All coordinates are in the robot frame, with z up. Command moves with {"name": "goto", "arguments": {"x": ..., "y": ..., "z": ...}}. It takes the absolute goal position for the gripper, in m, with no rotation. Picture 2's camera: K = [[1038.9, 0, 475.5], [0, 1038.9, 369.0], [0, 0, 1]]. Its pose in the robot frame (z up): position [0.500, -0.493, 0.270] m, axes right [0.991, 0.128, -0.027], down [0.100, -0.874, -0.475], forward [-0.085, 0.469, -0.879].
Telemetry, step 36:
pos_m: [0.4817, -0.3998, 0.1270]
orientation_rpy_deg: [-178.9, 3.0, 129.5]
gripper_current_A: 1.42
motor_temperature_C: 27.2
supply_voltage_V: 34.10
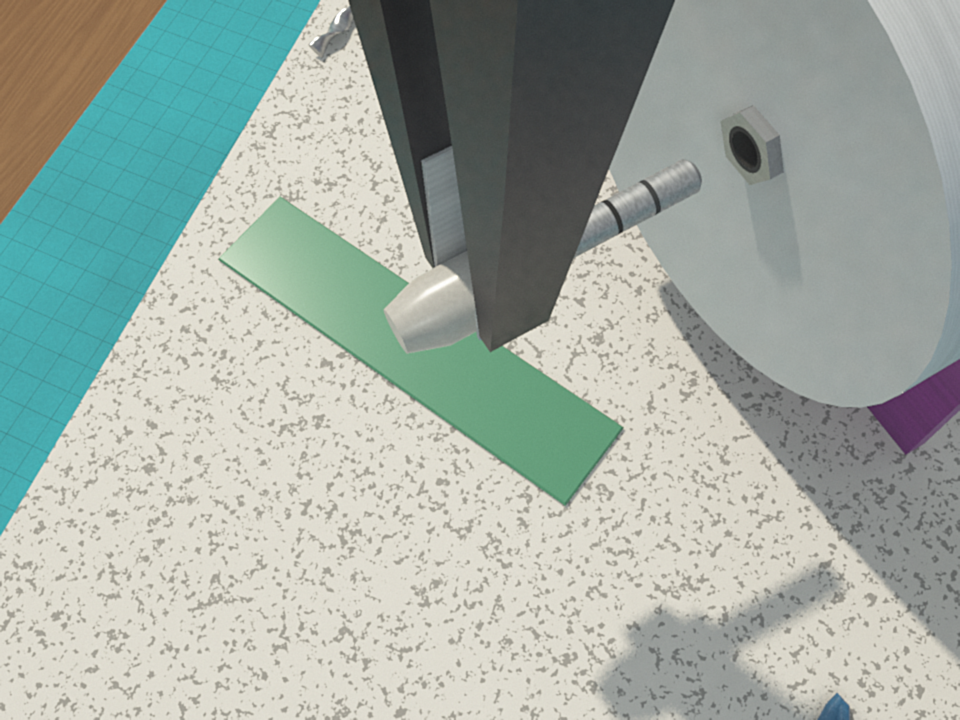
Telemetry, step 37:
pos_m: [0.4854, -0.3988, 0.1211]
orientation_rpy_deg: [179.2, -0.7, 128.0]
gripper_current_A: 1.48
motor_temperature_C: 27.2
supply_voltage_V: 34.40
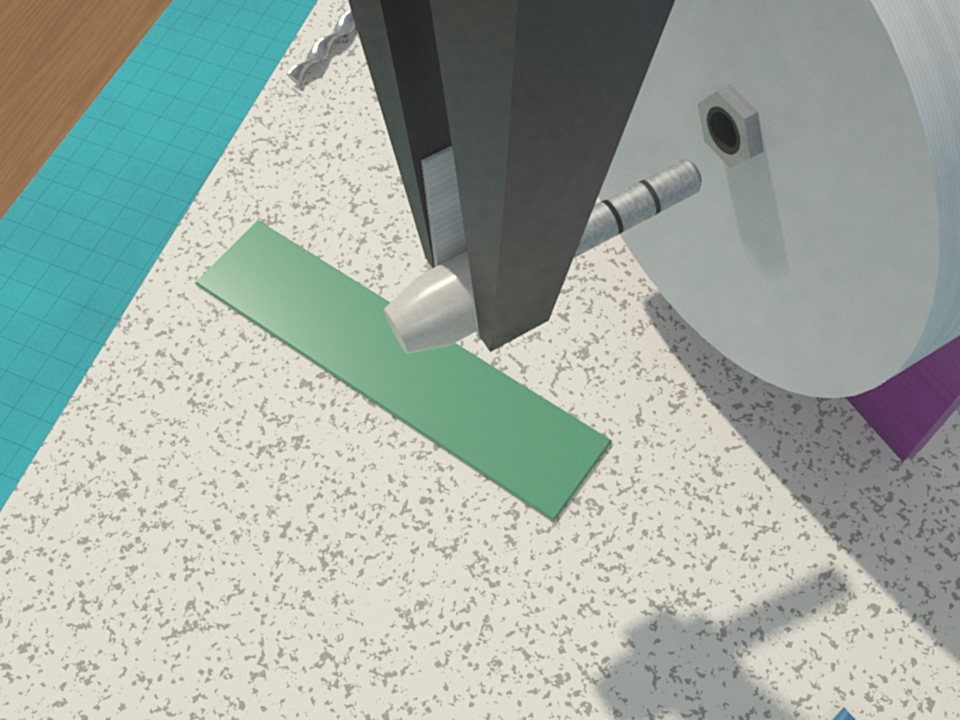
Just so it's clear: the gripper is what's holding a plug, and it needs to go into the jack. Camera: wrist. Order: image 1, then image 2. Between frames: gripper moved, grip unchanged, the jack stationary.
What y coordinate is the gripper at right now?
-0.3988 m
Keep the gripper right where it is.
{"name": "goto", "arguments": {"x": 0.4854, "y": -0.3988, "z": 0.1211}}
